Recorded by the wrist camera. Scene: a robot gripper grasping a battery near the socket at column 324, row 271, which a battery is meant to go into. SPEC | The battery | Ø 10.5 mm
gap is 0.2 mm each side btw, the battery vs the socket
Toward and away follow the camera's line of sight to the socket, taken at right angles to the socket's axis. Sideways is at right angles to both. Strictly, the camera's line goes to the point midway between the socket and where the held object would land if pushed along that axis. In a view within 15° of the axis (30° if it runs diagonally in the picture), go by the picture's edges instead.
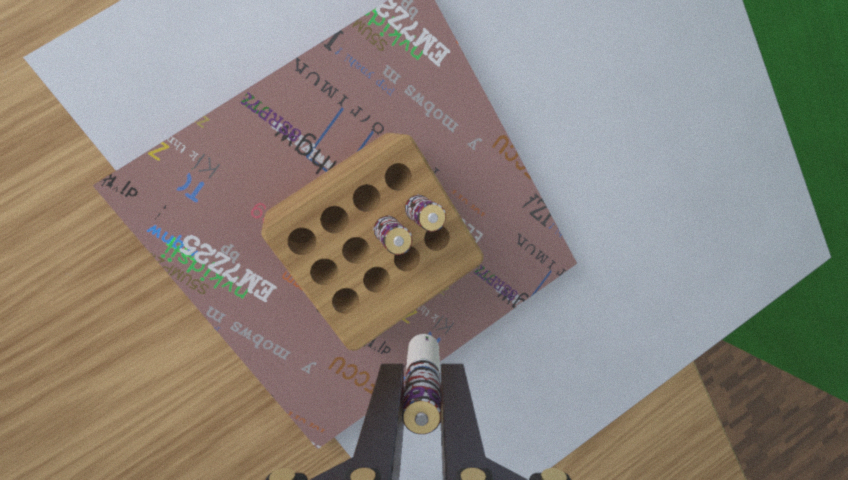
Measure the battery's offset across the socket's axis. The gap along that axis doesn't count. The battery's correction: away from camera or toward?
Toward the camera.
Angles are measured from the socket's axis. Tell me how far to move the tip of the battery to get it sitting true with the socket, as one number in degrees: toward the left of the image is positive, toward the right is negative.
13.8°
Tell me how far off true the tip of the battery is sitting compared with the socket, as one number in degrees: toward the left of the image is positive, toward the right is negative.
-13.8°
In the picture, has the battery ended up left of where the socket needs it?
No
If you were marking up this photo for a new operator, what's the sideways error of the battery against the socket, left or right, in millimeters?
Right, 21 mm
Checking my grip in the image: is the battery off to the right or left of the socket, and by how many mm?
Right, 21 mm
